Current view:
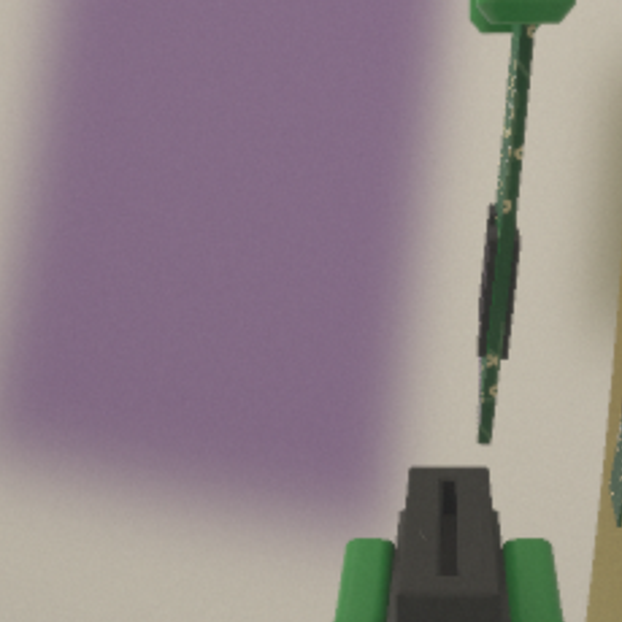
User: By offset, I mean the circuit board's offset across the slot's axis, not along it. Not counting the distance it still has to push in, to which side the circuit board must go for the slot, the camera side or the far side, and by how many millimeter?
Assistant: To the camera side, 7.9 mm.

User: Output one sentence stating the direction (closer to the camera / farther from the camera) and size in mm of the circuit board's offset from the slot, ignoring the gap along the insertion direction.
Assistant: The circuit board is 7.9 mm farther from the camera.

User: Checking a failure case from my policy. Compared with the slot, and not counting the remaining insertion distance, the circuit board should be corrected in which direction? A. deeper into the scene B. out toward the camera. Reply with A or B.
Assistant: B

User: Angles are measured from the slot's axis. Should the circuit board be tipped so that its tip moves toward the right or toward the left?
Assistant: Its tip should move toward the right.

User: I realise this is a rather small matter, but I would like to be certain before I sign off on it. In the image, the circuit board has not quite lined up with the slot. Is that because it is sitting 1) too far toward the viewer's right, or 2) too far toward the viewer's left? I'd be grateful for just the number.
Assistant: 1

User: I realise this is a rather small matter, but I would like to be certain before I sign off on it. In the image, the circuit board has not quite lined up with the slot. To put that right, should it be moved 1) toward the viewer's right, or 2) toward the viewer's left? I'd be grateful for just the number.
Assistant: 2

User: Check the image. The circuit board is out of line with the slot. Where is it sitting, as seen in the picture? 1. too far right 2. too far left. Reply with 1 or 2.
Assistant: 1

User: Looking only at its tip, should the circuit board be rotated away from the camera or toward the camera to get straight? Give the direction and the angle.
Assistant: Toward the camera, 4°

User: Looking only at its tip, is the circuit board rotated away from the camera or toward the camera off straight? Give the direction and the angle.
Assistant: Away from the camera, 4°

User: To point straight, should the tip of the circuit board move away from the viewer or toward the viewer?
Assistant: toward
